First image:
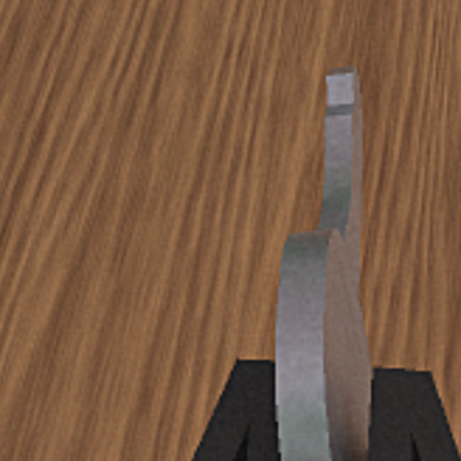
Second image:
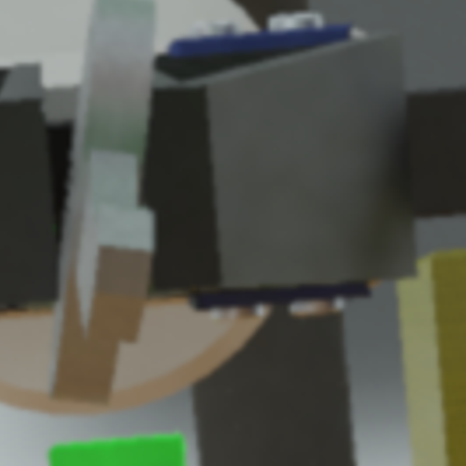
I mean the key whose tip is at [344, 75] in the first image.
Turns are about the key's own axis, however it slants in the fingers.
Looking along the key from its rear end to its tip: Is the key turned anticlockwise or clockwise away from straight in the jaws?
anticlockwise
